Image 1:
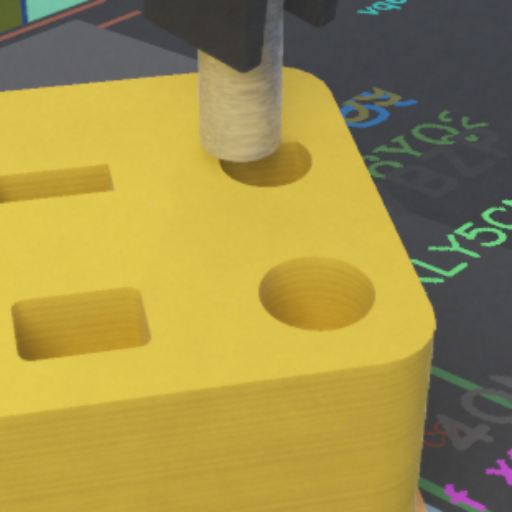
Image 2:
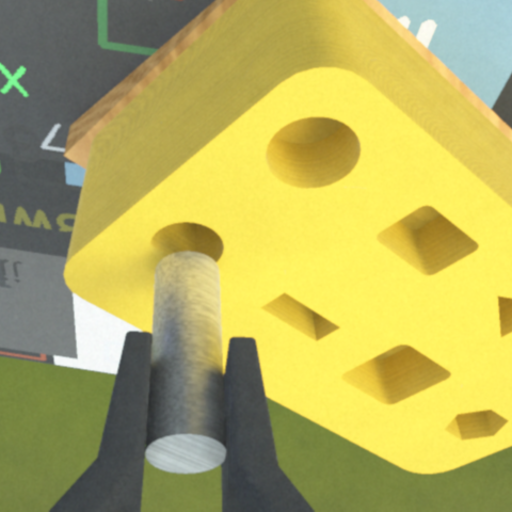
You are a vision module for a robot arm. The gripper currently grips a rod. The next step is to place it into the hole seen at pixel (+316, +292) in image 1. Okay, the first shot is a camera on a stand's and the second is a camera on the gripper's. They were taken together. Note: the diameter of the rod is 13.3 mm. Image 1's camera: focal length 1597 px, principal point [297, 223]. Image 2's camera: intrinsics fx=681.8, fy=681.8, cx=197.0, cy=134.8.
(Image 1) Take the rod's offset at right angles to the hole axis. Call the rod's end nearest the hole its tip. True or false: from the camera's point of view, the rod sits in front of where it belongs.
False

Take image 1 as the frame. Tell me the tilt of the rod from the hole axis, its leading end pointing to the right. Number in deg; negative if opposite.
1
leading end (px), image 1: [240, 137]
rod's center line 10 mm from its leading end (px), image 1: [240, 86]
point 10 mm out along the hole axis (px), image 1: [319, 238]
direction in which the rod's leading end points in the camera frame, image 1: [-0.02, 0.79, 0.62]
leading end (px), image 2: [187, 272]
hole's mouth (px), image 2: [313, 154]
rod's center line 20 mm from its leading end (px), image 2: [186, 358]
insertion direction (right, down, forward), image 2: [0.02, -0.63, 0.78]
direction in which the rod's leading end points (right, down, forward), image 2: [-0.01, -0.63, 0.78]
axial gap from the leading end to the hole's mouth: 2.4 mm
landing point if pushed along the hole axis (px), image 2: [187, 263]
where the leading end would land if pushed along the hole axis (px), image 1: [240, 149]
